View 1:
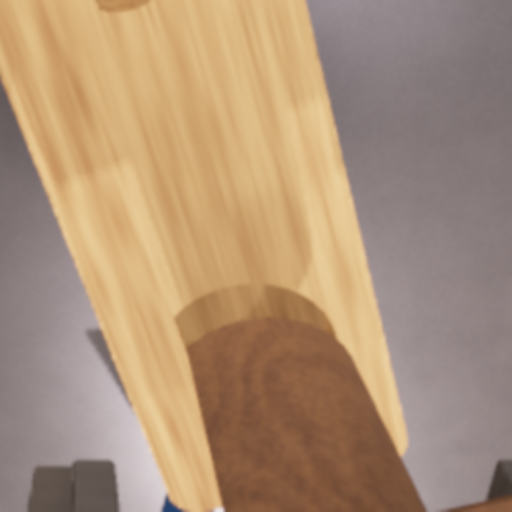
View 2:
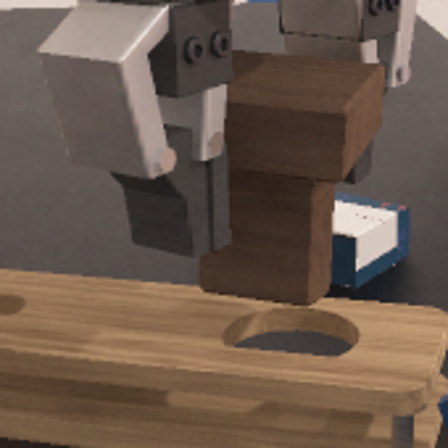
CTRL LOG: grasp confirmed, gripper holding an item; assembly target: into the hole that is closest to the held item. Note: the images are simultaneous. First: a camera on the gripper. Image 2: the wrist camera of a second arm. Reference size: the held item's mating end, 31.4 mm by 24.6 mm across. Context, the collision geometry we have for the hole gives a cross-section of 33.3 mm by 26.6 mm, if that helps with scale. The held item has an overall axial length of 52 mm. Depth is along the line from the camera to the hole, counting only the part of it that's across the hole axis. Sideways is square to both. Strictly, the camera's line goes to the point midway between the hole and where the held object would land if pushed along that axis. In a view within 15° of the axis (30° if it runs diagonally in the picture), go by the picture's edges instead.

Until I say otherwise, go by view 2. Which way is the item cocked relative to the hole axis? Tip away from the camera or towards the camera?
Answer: Away
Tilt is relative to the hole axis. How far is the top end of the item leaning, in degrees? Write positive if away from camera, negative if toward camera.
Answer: -2°
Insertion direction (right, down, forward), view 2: [0.01, 0.94, 0.35]
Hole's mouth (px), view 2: (290,334)
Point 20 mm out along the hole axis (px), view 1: (280,459)
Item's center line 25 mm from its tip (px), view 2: (267,188)
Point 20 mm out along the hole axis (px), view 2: (289,257)
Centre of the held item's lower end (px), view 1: (257,384)
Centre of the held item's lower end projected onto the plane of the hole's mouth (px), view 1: (238,331)
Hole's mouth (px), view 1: (245,358)
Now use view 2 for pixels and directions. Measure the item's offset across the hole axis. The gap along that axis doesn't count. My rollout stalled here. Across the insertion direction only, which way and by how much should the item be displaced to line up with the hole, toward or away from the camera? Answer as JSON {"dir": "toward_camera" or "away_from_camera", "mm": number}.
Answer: {"dir": "toward_camera", "mm": 2}
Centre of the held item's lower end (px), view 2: (264,286)
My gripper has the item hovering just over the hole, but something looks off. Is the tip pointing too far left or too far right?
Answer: Too far left.
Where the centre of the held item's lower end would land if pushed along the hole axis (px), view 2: (265,331)
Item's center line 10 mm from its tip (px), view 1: (276,442)
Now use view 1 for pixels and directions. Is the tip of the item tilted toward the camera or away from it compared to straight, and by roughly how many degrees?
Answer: Toward the camera, 3°
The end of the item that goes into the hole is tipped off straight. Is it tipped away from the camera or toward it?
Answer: toward
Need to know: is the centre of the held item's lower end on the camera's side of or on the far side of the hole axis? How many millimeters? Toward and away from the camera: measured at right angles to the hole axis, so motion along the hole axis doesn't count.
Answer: 6 mm to the camera's side
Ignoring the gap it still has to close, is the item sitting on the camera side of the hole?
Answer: Yes
